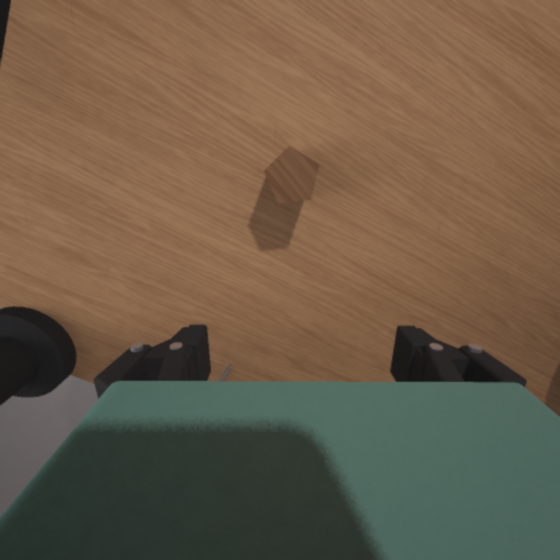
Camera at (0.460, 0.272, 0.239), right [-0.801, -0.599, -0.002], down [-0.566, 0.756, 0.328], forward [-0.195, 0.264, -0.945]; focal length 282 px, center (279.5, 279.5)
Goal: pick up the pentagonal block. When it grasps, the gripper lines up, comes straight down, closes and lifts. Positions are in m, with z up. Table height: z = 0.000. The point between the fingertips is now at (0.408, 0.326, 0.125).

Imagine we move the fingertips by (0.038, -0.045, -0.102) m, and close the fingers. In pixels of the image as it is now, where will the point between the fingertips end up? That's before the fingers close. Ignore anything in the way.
(288, 203)

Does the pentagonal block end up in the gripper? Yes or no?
Yes

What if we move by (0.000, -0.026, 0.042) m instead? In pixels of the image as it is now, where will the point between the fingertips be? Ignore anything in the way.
(363, 365)

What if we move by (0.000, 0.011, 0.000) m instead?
(286, 365)

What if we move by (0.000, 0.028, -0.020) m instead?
(268, 363)

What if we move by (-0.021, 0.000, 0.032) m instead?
(350, 425)
